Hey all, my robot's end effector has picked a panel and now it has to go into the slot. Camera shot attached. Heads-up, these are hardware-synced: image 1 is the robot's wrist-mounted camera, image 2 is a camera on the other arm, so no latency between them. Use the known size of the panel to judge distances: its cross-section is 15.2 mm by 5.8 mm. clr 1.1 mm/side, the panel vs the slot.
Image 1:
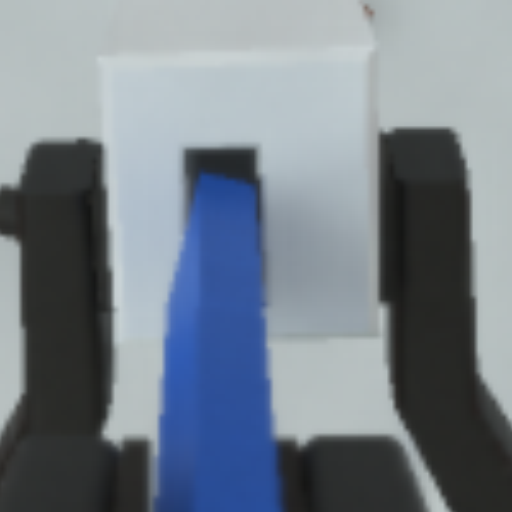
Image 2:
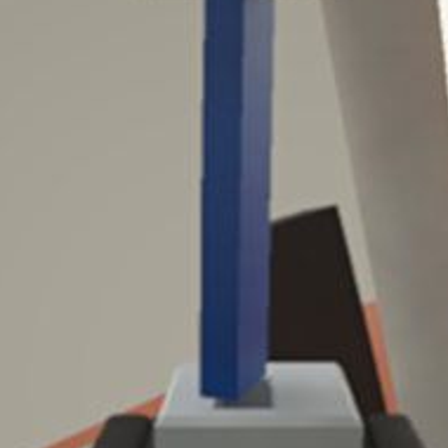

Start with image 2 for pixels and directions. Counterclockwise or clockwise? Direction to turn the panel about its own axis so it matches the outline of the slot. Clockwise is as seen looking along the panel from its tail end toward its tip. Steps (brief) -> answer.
Across its tip, its midline runs from (216, 384) to (252, 388)
Matched to the slot, that would run from (215, 385) to (253, 386)
So it's rolled about 16° clockwise
Final answer: counterclockwise
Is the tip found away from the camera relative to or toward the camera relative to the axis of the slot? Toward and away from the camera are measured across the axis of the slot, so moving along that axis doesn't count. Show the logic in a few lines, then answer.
Image 2: tip at (234, 386), slot at (245, 391)
Image 1: tip at (210, 244), slot at (224, 227)
Let g be the gap along the axis, d the offset away from image 2's camera, and s the offset to the right in image 2
s ≈ -1.6 mm
In image 2 it looks 0.8 mm out along the axis: 0.96 g + 0.28 d = 0.8
In image 1 it looks 1.9 mm out along the axis: 0.31 g - 0.95 d - 0.1 s = 1.9
Solving: g = 1.2 mm, d = -1.4 mm
Final answer: toward
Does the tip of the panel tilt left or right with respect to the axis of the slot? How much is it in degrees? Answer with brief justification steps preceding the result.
Tip at (234, 386)
50 mm back along its center line: (240, 52)
If it were straight, that would be at (233, 52)
The difference has a component of 6.9 px right
At about 6.92 px/mm, that's 6.9 / 6.92 = 1.0 mm
Its tail end leans asin(1.0 / 50) = 1° that way, so its tip points left
Final answer: left, 1°
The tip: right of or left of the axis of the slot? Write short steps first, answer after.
Tip at (234, 386), slot at (245, 391)
Gap along the axis ≈ 1.2 mm
Pushed straight in, it lands at (234, 393)
Its miss has a component of 10.6 px left
Scale that way ≈ 6.49 px/mm
Offset = 10.6 / 6.49 = 1.6 mm
Final answer: left
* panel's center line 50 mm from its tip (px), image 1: (210, 440)
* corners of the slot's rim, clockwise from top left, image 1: (184, 151), (258, 148), (264, 302), (191, 304)
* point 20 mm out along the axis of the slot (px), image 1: (222, 290)
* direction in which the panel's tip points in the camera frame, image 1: [0.00, -0.38, 0.93]
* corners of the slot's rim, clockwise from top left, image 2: (222, 376), (270, 376), (271, 407), (217, 407)
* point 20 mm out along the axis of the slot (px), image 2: (244, 262)
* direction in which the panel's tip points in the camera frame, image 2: [-0.02, 0.96, 0.26]
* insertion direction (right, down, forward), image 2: [0.00, 0.97, 0.26]
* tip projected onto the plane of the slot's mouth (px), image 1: (210, 241)
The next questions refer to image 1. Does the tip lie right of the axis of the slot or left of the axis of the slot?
left
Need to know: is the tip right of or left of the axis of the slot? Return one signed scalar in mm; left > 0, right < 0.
1.5
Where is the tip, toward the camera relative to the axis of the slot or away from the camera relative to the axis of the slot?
away
